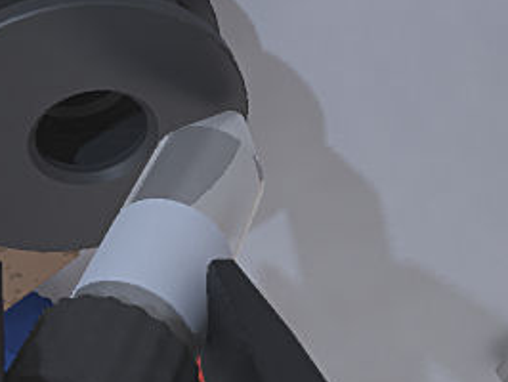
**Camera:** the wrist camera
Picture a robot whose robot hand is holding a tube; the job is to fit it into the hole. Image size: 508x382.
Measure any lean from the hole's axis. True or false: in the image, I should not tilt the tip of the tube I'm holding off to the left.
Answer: False

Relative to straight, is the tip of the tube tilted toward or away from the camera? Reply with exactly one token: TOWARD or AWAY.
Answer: AWAY

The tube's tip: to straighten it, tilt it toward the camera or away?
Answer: Toward, by 20°.

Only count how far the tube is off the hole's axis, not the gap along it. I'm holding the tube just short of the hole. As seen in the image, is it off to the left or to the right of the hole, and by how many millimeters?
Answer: To the right, 24 mm
